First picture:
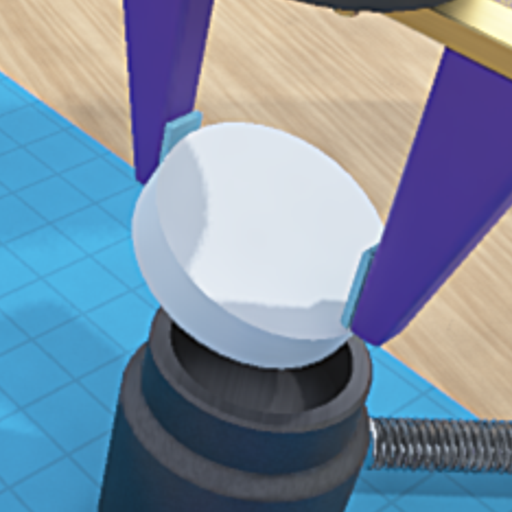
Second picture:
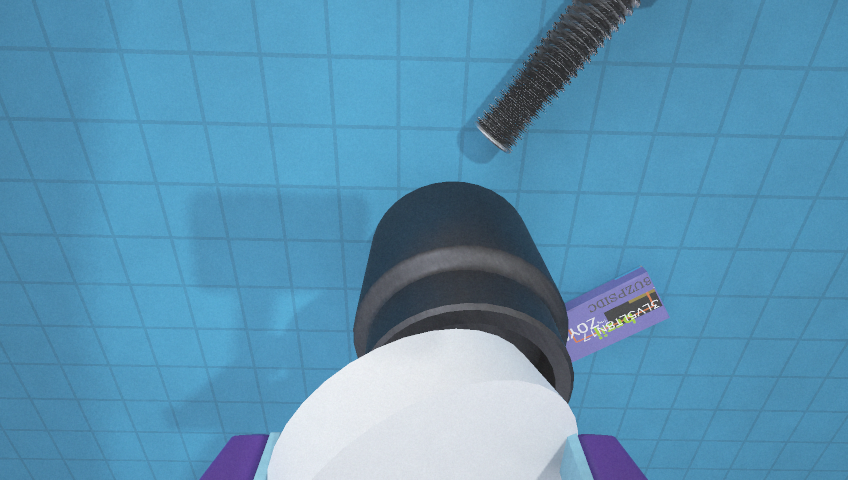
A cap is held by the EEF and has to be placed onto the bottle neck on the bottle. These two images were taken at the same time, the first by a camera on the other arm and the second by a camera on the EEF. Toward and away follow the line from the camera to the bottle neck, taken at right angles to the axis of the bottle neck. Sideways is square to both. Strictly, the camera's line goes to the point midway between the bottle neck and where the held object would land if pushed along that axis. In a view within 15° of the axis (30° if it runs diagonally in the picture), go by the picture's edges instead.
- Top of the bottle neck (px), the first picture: [260, 346]
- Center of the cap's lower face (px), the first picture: [246, 257]
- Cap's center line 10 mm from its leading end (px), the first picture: [266, 235]
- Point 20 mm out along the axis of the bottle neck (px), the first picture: [278, 284]
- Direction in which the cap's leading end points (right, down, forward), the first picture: [-0.27, 0.52, 0.81]
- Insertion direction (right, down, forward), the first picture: [-0.04, 0.77, 0.64]
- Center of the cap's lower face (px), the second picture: [416, 445]
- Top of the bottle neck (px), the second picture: [466, 393]
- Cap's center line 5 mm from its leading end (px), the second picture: [425, 465]
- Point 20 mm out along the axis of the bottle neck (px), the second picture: [475, 467]
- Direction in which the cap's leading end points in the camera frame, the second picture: [-0.37, -0.42, 0.83]
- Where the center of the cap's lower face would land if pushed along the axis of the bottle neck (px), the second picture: [416, 383]
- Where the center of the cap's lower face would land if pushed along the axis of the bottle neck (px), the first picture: [232, 311]

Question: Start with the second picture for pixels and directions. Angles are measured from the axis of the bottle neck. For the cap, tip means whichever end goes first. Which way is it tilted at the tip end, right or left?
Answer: left

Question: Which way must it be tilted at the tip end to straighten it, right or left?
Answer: right

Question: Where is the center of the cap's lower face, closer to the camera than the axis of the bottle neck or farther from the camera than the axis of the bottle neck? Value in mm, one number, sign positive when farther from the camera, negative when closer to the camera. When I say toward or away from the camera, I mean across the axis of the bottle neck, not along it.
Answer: -4.4

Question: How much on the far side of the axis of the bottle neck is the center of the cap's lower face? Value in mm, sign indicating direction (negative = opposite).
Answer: -4.4

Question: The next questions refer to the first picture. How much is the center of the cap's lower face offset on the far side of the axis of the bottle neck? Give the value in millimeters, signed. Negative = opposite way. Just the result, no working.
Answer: +9.8

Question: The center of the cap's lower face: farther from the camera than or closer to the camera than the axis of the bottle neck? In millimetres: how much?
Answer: Farther, 9.8 mm

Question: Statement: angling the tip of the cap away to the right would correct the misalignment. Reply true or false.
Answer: true

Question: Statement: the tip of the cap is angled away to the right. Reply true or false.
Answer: false
